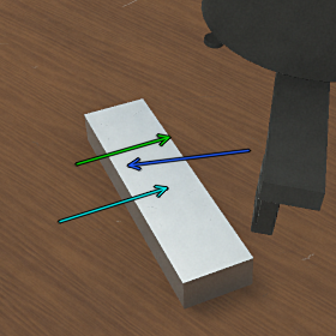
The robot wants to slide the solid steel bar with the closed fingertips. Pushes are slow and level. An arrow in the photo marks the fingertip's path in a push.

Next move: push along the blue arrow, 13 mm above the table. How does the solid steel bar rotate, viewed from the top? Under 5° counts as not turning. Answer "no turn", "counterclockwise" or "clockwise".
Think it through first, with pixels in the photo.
The push goes from (249, 150) to (129, 165).
In the photo, it goes mostly left.
The center of mass is at (161, 192). Projected to the push's height, it's at (160, 188).
The push's line passes above the center of mass.
Pushing left, above the center of mass, turns it counterclockwise.
Answer: counterclockwise
